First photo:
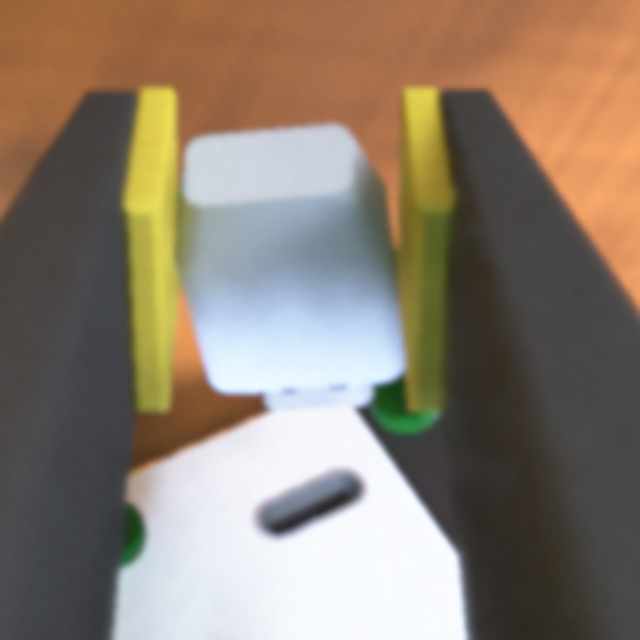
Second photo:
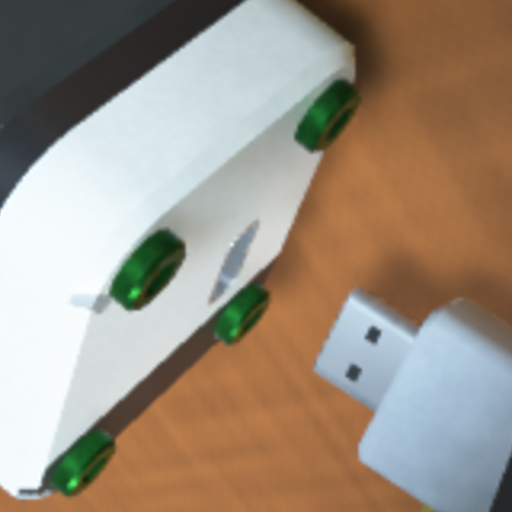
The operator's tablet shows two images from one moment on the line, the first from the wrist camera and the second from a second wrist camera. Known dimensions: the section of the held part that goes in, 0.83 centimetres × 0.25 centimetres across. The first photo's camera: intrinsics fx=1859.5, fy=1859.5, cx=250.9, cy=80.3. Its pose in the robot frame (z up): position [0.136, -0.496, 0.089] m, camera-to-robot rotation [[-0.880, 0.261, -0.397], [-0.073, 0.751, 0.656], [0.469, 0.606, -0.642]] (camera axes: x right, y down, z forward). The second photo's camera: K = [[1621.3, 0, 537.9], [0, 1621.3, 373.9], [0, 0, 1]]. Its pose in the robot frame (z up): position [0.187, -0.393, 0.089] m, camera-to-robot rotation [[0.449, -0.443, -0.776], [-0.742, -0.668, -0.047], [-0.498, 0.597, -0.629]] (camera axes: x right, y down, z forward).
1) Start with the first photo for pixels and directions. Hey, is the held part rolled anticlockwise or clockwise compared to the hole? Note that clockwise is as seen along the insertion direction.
Clockwise
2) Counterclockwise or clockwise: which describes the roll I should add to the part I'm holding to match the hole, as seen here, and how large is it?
Counterclockwise, 29°.
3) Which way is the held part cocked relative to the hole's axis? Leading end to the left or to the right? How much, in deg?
7 degrees right
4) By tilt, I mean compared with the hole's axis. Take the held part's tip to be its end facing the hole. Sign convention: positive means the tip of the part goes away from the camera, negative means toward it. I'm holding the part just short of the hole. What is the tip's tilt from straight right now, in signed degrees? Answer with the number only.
4
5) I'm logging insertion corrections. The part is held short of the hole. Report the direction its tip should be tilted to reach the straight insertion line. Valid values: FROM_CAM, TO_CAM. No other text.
TO_CAM
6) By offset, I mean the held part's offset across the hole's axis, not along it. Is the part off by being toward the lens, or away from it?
Away from the lens, 3.8 mm.
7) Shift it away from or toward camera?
Toward
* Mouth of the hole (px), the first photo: (310, 503)
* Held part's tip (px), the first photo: (319, 396)
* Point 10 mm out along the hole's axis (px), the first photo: (311, 428)
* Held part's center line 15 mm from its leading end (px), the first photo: (293, 282)
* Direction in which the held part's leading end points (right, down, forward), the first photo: [0.15, 0.66, 0.73]
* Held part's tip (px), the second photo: (335, 327)
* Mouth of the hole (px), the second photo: (232, 263)
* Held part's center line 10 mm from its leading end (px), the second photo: (439, 395)
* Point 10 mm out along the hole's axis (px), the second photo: (333, 343)
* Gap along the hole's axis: 8.8 mm
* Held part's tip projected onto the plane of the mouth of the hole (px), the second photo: (249, 259)
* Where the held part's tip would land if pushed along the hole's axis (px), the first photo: (318, 463)
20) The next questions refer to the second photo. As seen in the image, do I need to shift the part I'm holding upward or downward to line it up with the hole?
downward
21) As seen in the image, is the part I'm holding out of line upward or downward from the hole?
upward
